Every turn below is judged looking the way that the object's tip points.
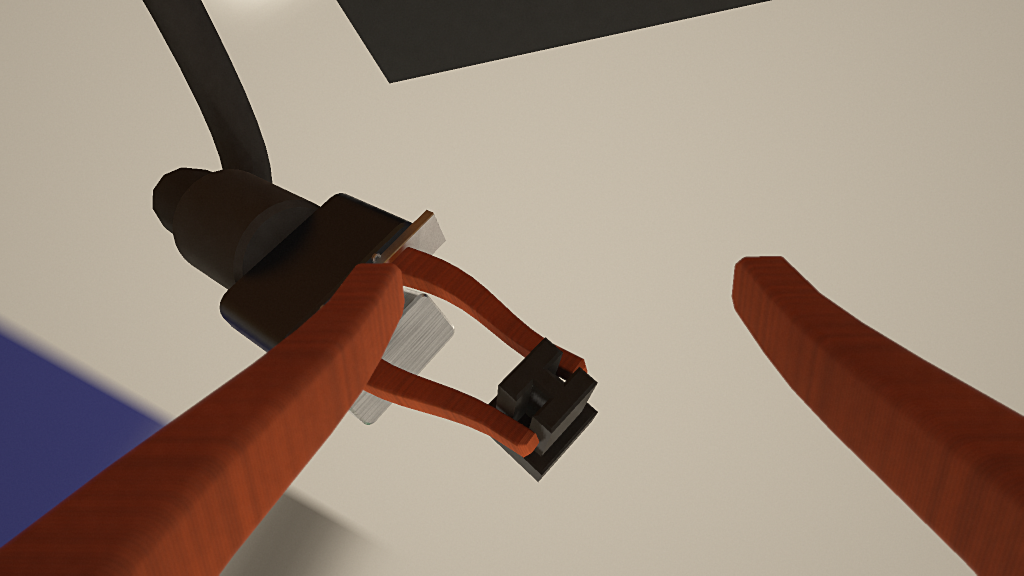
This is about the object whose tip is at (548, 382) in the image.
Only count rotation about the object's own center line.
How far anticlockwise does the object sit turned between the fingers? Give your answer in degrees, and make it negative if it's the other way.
6
